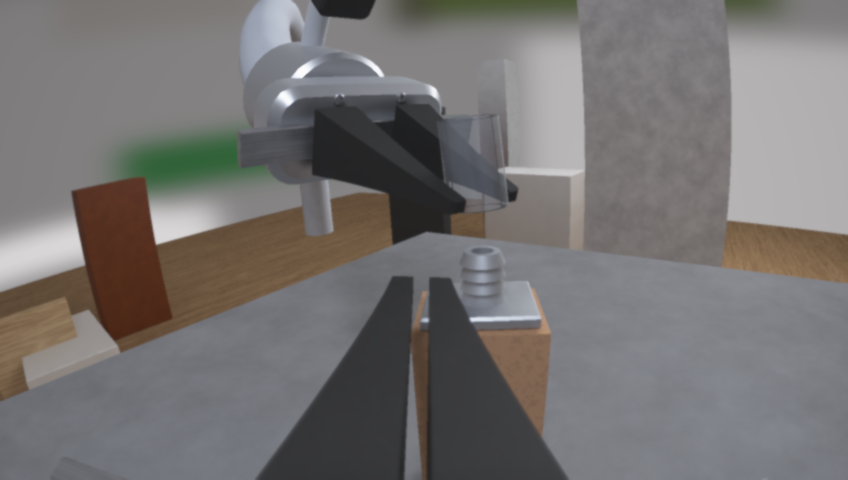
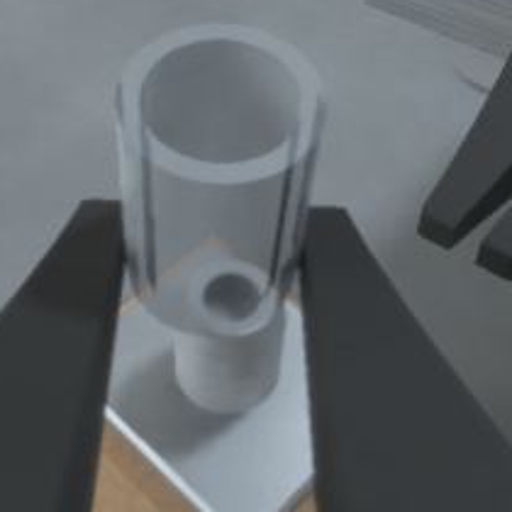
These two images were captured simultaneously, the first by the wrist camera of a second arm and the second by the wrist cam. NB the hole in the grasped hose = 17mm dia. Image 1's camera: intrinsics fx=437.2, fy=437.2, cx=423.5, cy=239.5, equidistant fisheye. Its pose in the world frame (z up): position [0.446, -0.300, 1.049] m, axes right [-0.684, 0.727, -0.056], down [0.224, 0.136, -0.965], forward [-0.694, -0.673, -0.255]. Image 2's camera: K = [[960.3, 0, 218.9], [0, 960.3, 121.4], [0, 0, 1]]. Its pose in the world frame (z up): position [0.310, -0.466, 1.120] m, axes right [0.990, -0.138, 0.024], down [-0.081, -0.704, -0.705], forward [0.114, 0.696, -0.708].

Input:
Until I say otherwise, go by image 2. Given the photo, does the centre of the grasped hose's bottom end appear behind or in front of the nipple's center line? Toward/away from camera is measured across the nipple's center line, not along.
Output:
In front
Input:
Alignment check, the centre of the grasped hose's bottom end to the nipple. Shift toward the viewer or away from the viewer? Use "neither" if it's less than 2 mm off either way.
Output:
Away
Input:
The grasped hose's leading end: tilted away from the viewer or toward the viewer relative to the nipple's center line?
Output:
Away
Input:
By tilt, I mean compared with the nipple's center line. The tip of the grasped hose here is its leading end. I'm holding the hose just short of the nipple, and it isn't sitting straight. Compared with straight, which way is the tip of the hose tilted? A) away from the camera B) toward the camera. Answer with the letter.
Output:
A
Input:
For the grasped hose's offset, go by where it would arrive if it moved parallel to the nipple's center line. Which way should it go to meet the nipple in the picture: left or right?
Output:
Right
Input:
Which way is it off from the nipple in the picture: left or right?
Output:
Left
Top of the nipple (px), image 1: x=482, y=250
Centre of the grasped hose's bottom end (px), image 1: x=478, y=208
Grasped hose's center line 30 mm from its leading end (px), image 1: x=468, y=124
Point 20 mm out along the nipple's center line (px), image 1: x=480, y=194
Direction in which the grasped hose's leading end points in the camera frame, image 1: [0.13, 0.97, 0.19]
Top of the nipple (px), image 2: x=231, y=296
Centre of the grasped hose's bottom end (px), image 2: x=211, y=261
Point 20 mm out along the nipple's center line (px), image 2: x=236, y=206
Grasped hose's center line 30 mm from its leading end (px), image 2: x=220, y=112
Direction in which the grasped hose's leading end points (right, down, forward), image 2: [-0.04, 0.64, 0.77]
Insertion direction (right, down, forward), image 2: [-0.02, 0.71, 0.71]
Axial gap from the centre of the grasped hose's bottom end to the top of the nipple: 14.3 mm
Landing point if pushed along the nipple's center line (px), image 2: x=209, y=322
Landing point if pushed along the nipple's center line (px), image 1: x=479, y=246
